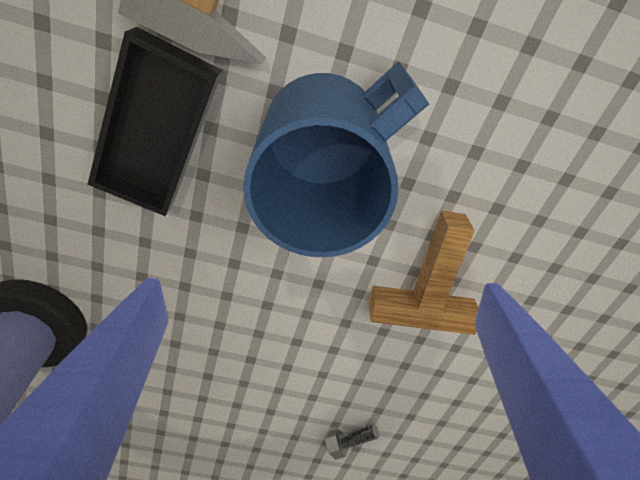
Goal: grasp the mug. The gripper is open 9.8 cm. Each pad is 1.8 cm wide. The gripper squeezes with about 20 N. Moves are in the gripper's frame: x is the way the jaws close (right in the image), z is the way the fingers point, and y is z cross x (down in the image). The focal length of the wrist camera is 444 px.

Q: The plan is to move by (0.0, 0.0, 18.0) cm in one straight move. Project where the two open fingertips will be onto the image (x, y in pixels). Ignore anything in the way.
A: (248, 118) and (399, 120)

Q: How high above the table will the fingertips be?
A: 0.9 cm

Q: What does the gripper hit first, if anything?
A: The mug
